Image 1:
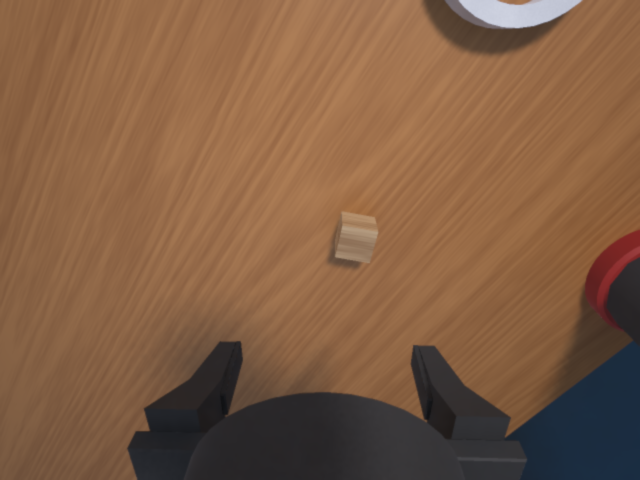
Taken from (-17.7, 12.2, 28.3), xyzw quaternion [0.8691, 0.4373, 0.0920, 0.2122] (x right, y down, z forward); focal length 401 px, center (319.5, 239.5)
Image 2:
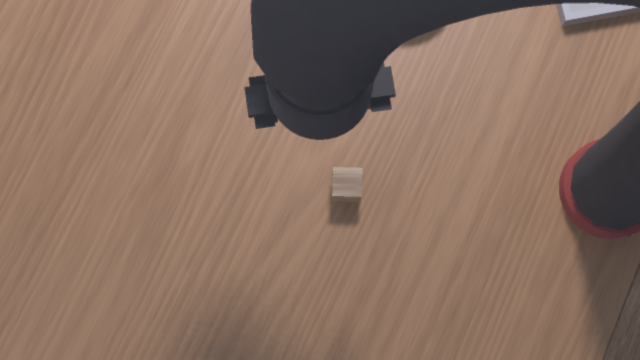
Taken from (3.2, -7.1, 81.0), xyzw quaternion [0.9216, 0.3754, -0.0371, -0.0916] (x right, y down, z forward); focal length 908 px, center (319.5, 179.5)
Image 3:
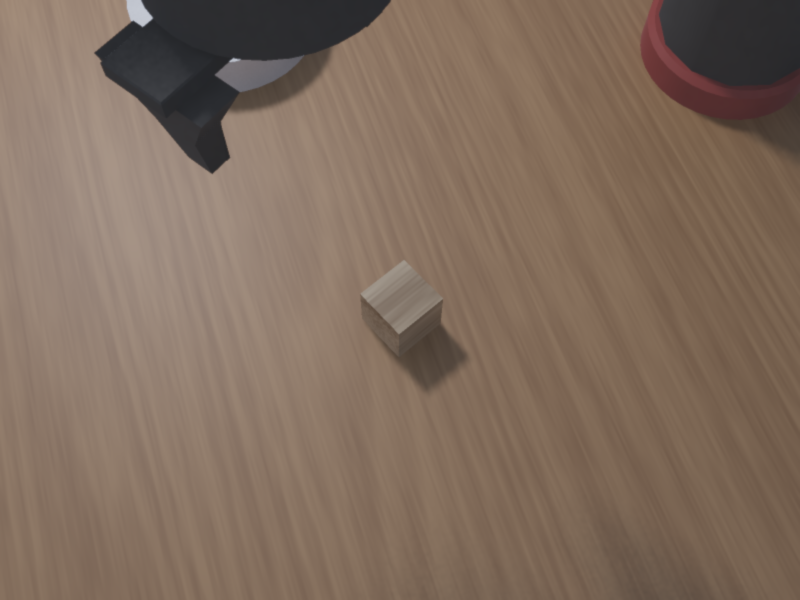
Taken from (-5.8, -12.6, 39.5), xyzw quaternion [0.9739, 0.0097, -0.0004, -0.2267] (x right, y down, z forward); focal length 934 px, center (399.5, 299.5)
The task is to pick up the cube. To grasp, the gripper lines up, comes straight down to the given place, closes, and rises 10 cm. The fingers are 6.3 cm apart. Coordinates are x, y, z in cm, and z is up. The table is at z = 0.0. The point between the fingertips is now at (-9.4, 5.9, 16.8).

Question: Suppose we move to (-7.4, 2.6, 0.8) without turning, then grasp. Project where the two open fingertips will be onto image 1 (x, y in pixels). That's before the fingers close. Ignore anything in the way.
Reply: (269, 240) and (351, 241)

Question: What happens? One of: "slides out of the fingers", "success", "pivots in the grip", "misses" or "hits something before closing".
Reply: hits something before closing
